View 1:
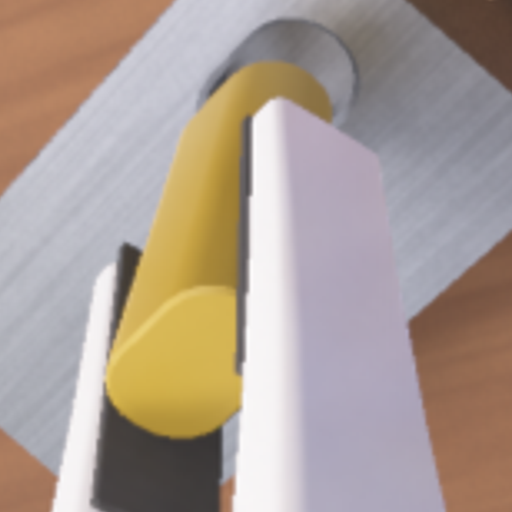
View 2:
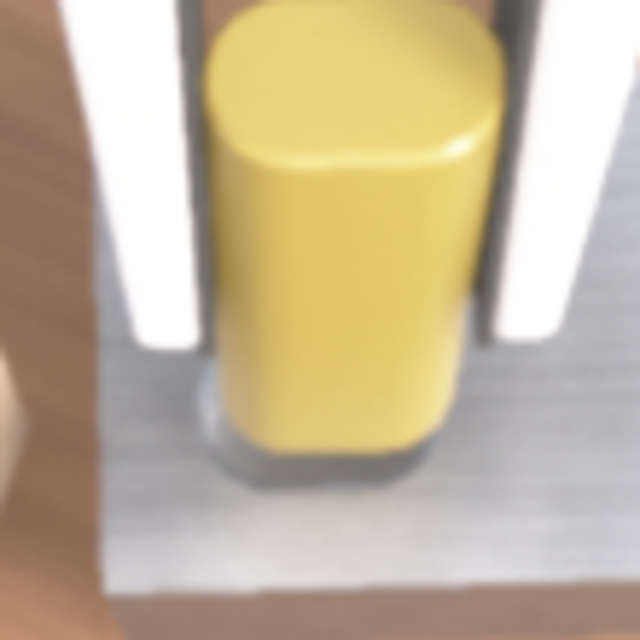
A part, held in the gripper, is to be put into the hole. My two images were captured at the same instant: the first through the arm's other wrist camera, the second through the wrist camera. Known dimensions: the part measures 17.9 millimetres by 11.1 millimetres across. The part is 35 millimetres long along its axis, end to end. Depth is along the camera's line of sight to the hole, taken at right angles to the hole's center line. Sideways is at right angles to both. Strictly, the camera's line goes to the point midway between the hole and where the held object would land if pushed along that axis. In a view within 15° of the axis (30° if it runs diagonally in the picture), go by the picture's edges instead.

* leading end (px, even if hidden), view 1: (255, 128)
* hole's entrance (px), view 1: (276, 98)
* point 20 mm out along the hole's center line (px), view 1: (218, 192)
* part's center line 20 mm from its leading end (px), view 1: (223, 254)
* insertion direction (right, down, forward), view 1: [0.26, -0.36, 0.90]
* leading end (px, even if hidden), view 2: (335, 386)
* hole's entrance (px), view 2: (319, 409)
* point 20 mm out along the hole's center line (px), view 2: (325, 311)
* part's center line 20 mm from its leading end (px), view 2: (345, 227)
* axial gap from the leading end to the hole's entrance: 5.3 mm
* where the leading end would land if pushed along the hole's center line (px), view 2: (333, 409)
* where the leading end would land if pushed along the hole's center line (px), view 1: (269, 105)
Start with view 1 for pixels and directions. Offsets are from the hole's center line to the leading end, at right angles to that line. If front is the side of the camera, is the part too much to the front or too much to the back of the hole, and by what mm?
Too much to the back, 1.1 mm.
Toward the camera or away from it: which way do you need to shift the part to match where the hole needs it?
Toward
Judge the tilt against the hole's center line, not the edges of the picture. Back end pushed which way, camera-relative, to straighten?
Toward the camera.
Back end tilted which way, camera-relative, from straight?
Away from the camera.
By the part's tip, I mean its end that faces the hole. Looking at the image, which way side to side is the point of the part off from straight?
Left
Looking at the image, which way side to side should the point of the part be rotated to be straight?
Right
